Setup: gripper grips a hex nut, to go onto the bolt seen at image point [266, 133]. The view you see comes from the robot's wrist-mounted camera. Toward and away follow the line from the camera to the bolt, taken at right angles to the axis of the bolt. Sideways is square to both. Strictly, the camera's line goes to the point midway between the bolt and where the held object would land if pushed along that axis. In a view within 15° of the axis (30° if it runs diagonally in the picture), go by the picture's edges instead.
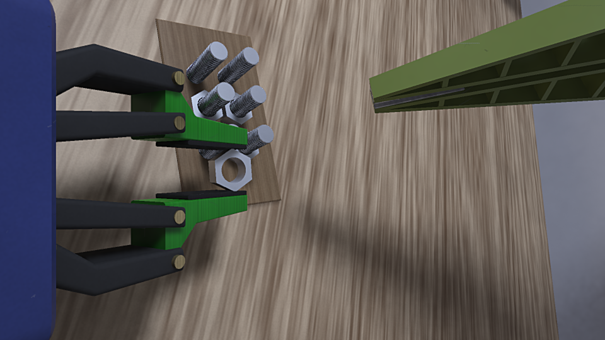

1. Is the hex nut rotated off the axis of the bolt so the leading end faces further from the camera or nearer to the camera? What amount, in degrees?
12 degrees further
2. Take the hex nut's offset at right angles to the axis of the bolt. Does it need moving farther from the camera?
Yes.
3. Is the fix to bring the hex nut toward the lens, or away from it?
Away from the lens, 31 mm.
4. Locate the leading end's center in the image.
(226, 170)
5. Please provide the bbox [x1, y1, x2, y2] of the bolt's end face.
[257, 124, 274, 142]
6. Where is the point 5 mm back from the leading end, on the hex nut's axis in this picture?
(230, 170)
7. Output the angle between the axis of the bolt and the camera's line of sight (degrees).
38
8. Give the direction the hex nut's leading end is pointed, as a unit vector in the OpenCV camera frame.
[-0.53, 0.00, 0.85]
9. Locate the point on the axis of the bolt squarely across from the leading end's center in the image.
(268, 132)
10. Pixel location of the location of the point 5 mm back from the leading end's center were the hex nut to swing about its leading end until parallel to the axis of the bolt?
(232, 167)
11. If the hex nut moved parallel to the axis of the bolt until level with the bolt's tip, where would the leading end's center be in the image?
(224, 171)
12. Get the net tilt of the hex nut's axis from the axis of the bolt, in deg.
15
